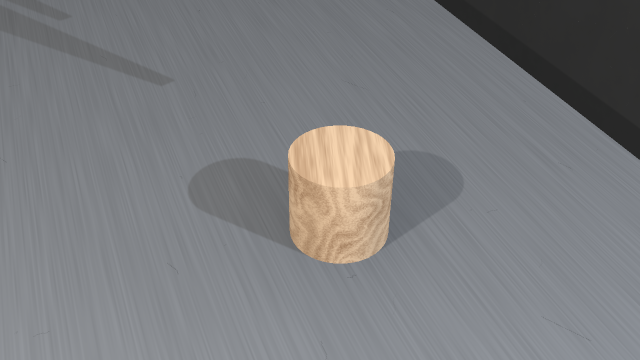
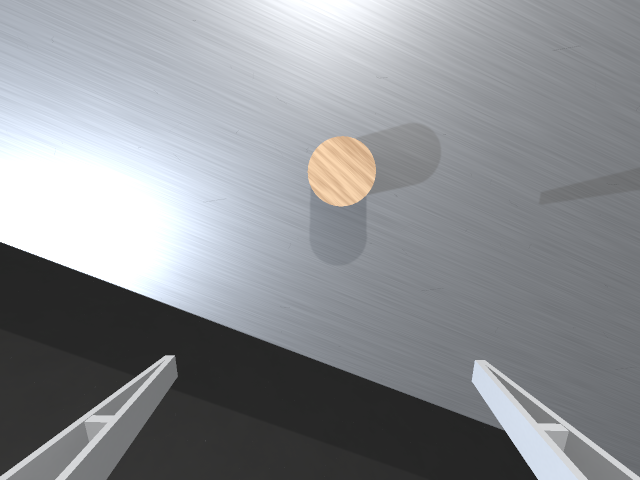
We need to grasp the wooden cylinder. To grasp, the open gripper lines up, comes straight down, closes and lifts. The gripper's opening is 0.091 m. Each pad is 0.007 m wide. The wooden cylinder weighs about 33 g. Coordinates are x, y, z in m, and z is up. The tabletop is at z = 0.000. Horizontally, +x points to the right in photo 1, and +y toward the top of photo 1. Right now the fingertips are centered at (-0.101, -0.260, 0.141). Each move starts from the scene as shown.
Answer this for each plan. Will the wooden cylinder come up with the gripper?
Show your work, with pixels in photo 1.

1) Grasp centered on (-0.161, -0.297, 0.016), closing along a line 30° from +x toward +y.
Open fingertips: (212, 242) and (405, 172)
Their height above the table: 0.016 m
Way in: clear.
The fingers overlap it by 0.023 m from their tips.
Width at the pads: 0.041 m
Once gripped, the pads press on it head-on.
Weight: about 33 g
Center of mass: (340, 193), 0.002 m horizontally from the middle of where it's gripped
The pads can hold that.
Answer: Yes

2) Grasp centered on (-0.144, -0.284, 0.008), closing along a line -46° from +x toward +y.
Open fingertips: (284, 155) and (437, 252)
Their height above the table: 0.008 m
Way in: clear.
The fingers overlap it by 0.031 m from their tips.
Width at the pads: 0.039 m
Once gripped, the pads press on it about 25° from head-on.
Weight: about 33 g
Center of mass: (340, 193), 0.012 m horizontally from the middle of where it's gripped
The pads can hold that.
Answer: Yes

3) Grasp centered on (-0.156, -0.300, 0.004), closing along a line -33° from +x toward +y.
Open fingertips: (240, 192) and (424, 273)
Their height above the table: 0.004 m
Way in: clear.
The fingers overlap it by 0.035 m from their tips.
Width at the pads: 0.041 m
Once gripped, the pads press on it about 10° from head-on.
Weight: about 33 g
Center of mass: (340, 193), 0.008 m horizontally from the middle of where it's gripped
The pads can hold that.
Answer: Yes

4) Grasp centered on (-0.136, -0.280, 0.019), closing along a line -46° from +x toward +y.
Open fingertips: (300, 131) and (458, 225)
Their height above the table: 0.019 m
Way in: clear.
The fingers overlap it by 0.020 m from their tips.
They meet a corner or a slope.
That's too steep for friction to hold.
Answer: No

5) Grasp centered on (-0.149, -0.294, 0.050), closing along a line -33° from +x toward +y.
Open fingertips: (251, 97) and (454, 170)
Their height above the table: 0.050 m
Way in: clear.
Between the pads: nothing. They close 0.011 m short of it.
Answer: No
